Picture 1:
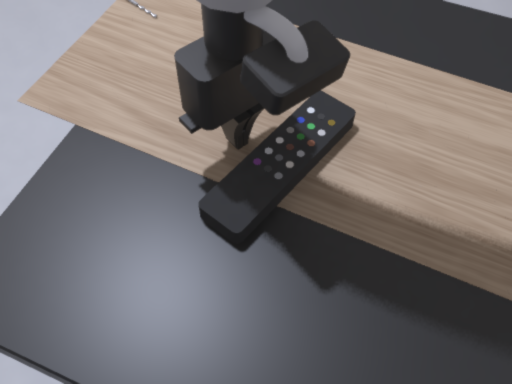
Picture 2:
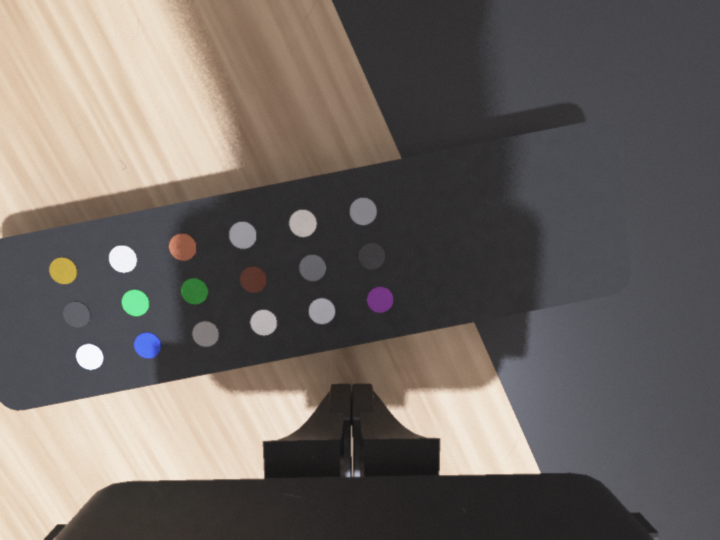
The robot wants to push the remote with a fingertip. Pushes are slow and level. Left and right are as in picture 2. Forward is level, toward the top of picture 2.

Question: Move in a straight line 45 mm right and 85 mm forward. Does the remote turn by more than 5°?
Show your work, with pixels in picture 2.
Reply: The push goes from (351, 412) to (509, 131).
In picture 2, it goes mostly up.
The center of mass is at (301, 265).
The push's line passes right of the center of mass.
Pushing up, right of the center of mass, turns it counterclockwise.
Answer: Yes.

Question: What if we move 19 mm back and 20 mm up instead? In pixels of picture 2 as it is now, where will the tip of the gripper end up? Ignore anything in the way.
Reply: (352, 511)

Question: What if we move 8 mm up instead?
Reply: (351, 426)
